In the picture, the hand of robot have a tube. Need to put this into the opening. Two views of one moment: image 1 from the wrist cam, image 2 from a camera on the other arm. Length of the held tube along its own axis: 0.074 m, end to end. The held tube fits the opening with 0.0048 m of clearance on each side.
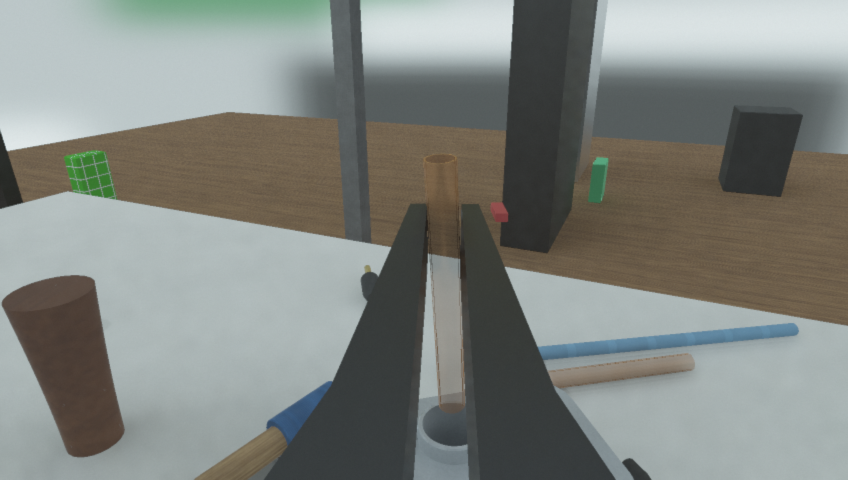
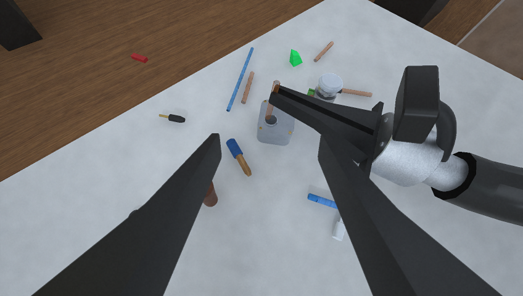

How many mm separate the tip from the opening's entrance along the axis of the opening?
2 mm

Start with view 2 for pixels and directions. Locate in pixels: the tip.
(267,117)

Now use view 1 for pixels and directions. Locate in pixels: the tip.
(451,403)

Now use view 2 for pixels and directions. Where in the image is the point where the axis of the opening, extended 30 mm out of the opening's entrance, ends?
(273,106)

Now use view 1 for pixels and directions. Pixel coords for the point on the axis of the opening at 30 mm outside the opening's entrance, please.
(454,332)

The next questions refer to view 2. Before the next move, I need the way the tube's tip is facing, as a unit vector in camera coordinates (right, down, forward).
[-0.11, 0.38, 0.92]

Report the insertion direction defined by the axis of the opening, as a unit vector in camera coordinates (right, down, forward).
[-0.06, 0.46, 0.89]

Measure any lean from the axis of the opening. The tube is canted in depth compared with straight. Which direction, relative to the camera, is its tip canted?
Away from the camera

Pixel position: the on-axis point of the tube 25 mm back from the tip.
(270,107)

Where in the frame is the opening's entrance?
(271,119)

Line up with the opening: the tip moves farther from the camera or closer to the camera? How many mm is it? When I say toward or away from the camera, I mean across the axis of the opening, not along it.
1 mm closer

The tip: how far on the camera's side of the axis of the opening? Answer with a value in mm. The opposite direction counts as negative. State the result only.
-1

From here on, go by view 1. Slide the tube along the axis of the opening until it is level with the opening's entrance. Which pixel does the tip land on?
(451,410)

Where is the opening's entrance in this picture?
(452,423)

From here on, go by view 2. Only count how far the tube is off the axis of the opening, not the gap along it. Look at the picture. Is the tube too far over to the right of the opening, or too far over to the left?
left

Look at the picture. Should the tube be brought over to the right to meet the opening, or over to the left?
right

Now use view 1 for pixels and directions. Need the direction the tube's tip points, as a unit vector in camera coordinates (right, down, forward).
[0.06, 0.90, 0.44]

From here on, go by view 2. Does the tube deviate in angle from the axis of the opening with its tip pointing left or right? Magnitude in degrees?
3 degrees left

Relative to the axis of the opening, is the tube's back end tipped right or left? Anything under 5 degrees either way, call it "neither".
neither

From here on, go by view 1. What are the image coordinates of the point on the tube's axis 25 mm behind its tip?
(448,333)

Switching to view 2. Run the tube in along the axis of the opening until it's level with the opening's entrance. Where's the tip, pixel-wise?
(267,118)
